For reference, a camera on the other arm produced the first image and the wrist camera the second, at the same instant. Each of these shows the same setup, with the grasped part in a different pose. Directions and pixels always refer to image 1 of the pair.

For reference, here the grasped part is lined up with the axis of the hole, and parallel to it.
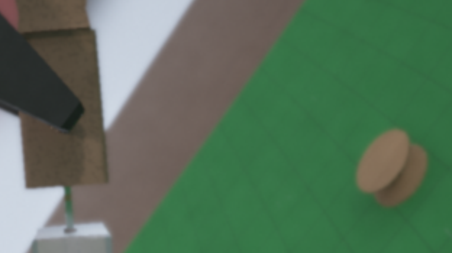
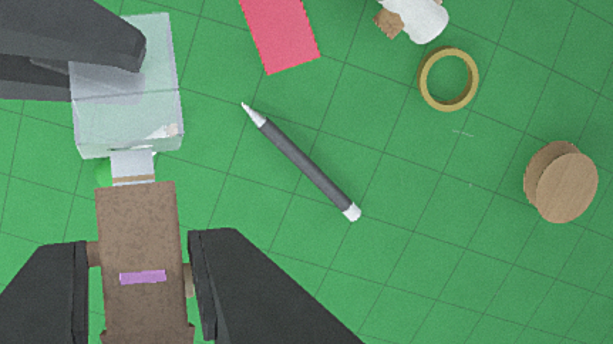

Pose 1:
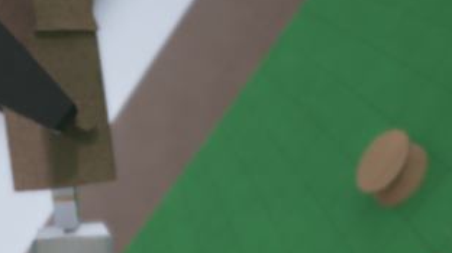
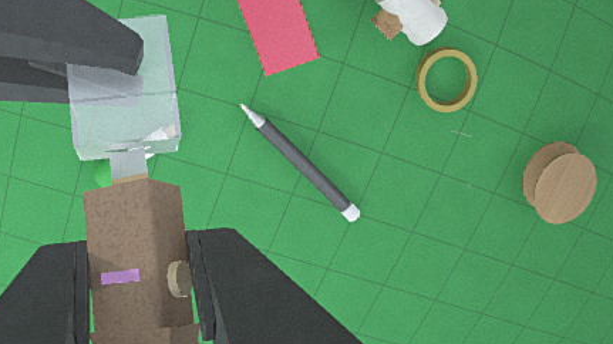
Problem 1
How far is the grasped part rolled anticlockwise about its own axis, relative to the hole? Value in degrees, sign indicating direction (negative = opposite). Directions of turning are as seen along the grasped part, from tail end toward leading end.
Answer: 31
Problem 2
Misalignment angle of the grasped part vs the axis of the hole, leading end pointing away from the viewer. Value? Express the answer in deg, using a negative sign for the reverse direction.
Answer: 0
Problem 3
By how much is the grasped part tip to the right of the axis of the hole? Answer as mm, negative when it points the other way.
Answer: 0
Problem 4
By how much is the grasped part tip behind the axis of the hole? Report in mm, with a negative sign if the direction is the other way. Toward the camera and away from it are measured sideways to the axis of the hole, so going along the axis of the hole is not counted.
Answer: 0
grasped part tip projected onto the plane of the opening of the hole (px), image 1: (69, 230)
